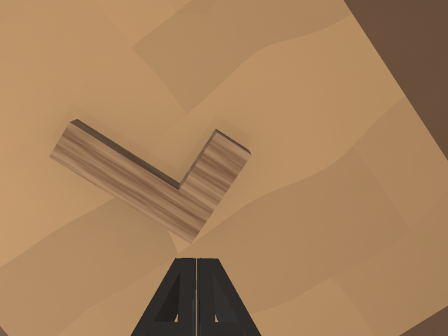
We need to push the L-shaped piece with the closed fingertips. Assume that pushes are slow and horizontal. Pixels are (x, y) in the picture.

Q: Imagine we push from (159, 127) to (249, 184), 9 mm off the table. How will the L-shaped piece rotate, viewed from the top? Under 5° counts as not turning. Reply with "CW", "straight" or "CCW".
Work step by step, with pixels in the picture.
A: In the picture, it goes mostly right.
The center of mass is at (157, 177).
The push's line passes above the center of mass.
Pushing right, above the center of mass, turns it clockwise.
Answer: CW
